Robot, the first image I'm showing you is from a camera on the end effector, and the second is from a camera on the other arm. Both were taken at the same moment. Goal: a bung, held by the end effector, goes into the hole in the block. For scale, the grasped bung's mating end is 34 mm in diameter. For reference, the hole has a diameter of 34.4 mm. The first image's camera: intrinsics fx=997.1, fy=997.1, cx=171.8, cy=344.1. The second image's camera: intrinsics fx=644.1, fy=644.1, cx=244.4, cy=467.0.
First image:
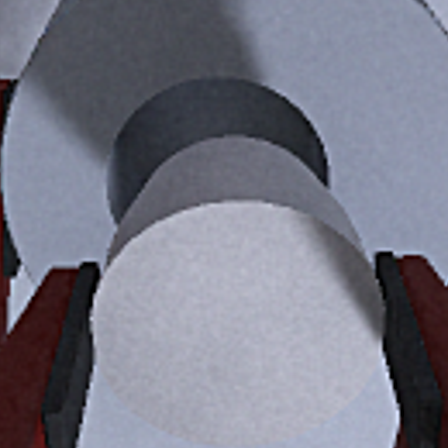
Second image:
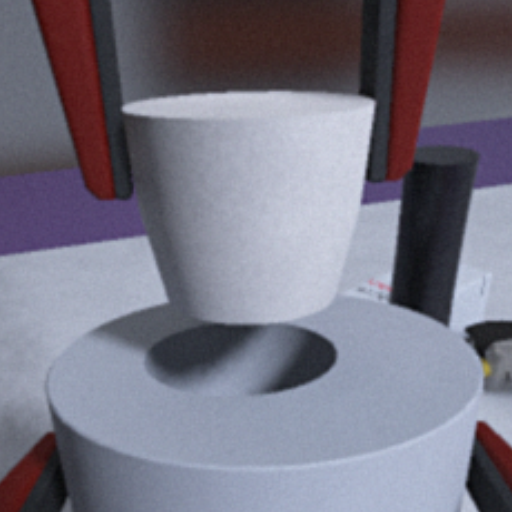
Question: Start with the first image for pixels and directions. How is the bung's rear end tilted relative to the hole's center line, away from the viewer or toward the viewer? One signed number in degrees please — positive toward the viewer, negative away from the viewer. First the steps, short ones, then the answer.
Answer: If it were straight, the bung would be seen about 26° from end-on
It's seen about 28° from end-on
Its rear end leans 28 - 26 = 2° away from the viewer, so its leading end points toward the viewer
Answer: -2
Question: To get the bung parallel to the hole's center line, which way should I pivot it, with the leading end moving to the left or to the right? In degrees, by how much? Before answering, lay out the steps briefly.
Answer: Leading end at [231, 227]
20 mm back along its center line: [235, 300]
If it were straight, that would be at [234, 295]
The difference has a component of 1.2 px to the right
At about 7.81 px/mm, that's 1.2 / 7.81 = 0.2 mm
Its rear end leans asin(0.2 / 20) = 1° that way, so its leading end points to the left
Answer: Right, 1°
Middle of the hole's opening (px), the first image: [217, 187]
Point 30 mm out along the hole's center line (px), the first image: [217, 281]
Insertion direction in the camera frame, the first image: [0.04, -0.54, 0.84]
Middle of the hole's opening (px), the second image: [240, 353]
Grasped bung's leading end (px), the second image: [251, 292]
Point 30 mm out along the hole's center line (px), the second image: [232, 170]
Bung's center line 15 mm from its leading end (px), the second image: [249, 197]
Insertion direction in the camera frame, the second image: [0.04, 0.84, 0.54]
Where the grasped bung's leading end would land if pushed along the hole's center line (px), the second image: [253, 356]
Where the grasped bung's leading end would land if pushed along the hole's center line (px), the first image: [230, 195]
